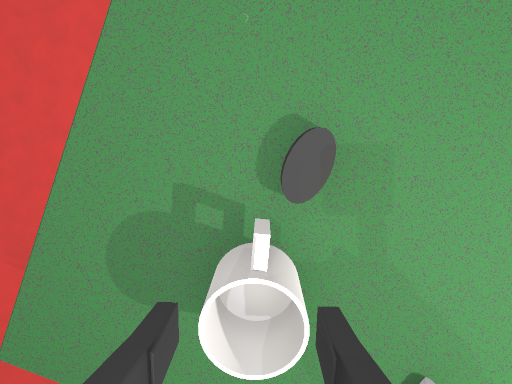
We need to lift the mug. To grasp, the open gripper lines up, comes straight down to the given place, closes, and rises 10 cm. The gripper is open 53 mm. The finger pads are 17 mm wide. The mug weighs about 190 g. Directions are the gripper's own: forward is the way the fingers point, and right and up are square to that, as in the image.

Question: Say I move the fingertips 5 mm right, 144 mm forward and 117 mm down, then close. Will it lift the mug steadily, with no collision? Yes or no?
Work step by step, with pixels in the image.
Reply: Open fingertips: (228, 353) and (290, 355)
Their height above the table: 30 mm
Way in: clear.
Between the pads: nothing. They close 4 mm to the side of it.
Answer: No

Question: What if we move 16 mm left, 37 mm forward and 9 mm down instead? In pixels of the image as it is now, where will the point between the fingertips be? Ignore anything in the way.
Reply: (217, 298)

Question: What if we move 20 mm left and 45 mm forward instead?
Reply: (212, 274)

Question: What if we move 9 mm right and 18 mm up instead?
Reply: (271, 280)
